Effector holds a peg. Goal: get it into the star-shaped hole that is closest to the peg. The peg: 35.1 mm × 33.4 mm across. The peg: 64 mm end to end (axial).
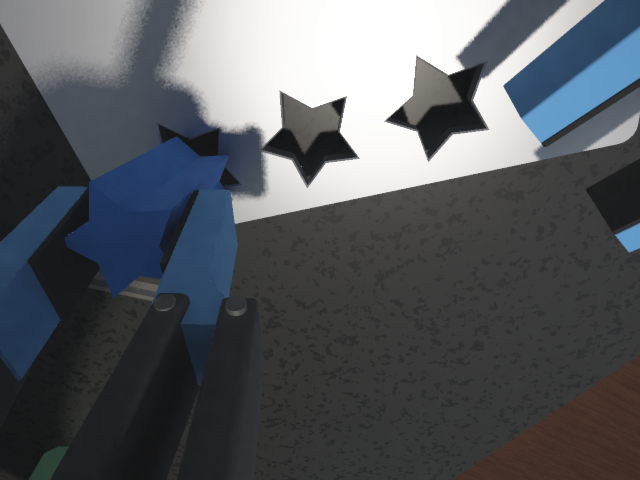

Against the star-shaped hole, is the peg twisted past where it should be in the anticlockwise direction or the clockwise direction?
clockwise

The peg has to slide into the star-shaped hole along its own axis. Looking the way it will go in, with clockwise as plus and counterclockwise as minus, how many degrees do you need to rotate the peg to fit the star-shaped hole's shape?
-15°

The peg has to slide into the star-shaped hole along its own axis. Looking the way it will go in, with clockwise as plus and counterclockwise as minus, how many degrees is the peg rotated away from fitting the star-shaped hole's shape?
+15°

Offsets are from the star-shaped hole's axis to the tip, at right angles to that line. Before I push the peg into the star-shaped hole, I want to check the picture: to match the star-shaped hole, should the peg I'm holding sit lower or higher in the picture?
higher

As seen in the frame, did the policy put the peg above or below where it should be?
Below

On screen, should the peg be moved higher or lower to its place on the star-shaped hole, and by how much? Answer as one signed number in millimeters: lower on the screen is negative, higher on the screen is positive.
+4.7 mm

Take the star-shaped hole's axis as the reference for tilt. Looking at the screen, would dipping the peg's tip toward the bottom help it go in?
No

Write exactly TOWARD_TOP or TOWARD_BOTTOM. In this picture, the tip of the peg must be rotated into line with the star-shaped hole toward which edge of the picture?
TOWARD_TOP

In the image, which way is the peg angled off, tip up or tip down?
Tip down

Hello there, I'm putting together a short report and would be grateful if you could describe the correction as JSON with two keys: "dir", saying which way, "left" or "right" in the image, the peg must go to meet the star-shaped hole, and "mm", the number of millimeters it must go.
{"dir": "left", "mm": 1.4}
